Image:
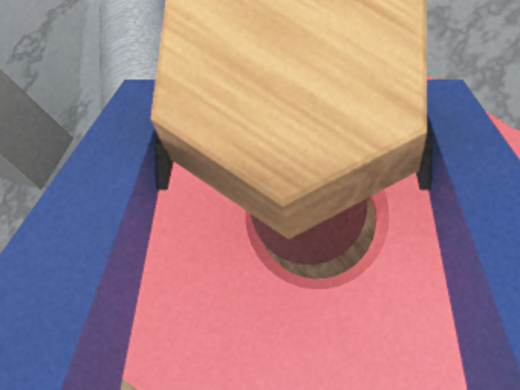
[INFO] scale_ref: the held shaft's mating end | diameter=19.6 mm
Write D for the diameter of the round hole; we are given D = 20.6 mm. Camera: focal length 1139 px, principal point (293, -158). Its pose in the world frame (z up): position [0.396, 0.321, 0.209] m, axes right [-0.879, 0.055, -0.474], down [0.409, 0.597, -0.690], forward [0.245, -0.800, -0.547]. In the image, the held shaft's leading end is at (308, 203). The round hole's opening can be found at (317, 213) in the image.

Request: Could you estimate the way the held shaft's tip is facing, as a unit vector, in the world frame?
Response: [0.39, -0.37, -0.84]
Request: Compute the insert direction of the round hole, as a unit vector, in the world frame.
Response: [0.42, -0.38, -0.82]
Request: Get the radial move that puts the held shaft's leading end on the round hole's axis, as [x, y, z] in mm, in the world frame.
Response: [-1.3, 0.3, -0.8]
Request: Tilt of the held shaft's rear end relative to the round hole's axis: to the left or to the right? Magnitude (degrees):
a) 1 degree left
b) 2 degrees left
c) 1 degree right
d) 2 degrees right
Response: b
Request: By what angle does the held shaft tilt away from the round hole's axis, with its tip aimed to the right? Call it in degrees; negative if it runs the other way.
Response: 2
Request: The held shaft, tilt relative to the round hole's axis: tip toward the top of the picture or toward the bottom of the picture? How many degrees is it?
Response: 0 degrees
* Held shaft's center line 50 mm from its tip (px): (298, 107)
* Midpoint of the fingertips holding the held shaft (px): (293, 95)
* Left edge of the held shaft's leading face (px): (249, 203)
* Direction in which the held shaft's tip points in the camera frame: [0.04, 0.52, 0.85]
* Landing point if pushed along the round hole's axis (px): (308, 211)
